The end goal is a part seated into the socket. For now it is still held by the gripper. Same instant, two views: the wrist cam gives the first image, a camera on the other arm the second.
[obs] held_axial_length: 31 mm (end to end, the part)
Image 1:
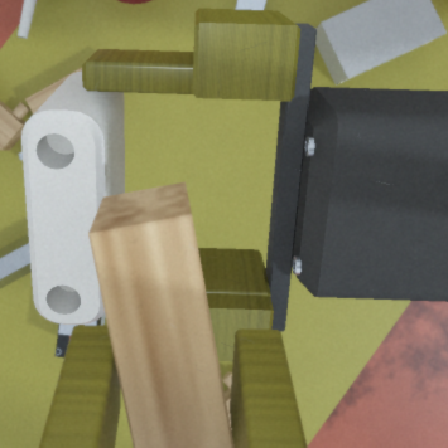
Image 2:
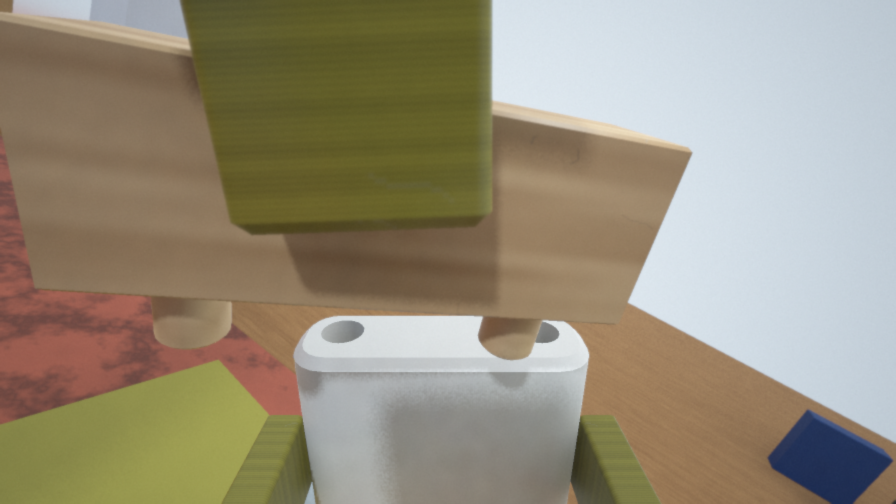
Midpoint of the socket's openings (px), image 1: (59, 229)
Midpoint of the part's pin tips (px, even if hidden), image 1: (171, 310)
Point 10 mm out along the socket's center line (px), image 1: (49, 252)
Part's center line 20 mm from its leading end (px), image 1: (173, 363)
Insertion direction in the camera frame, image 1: [0.00, -0.32, 0.95]
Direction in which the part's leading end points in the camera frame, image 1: [-0.05, -0.13, 0.99]
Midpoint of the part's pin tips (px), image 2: (363, 339)
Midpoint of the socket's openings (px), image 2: (440, 331)
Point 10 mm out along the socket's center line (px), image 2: (440, 286)
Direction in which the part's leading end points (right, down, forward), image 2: [-0.19, 0.90, 0.39]
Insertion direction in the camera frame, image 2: [0.00, 0.93, 0.36]
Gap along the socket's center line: 15.4 mm
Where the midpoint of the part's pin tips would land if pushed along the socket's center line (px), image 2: (370, 432)
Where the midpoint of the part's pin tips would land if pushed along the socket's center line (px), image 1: (173, 268)
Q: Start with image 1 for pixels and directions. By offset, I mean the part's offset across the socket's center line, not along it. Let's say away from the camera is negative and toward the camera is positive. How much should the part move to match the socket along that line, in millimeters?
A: +4.0 mm
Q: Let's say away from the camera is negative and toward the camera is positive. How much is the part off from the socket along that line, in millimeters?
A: -4.0 mm
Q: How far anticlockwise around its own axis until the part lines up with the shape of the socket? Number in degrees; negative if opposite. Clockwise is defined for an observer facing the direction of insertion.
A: -11
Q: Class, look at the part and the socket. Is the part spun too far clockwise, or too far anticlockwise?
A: anticlockwise
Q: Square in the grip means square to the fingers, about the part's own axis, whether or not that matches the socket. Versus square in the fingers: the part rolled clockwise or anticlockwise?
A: Anticlockwise
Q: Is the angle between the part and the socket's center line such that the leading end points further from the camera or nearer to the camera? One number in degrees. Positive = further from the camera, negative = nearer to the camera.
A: +12
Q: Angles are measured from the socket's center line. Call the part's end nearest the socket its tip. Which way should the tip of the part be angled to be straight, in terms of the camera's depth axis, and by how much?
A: Toward the camera, 12°
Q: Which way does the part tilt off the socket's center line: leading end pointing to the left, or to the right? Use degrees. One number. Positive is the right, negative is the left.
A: 0
